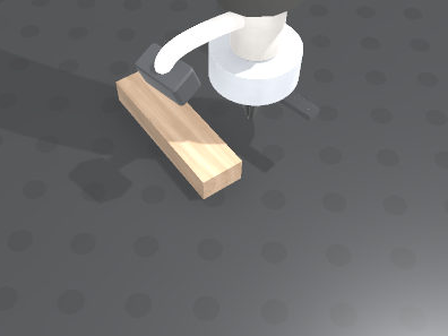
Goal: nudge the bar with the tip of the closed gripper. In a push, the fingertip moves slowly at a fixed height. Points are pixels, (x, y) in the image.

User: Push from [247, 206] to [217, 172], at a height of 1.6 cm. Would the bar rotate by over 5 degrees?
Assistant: No.
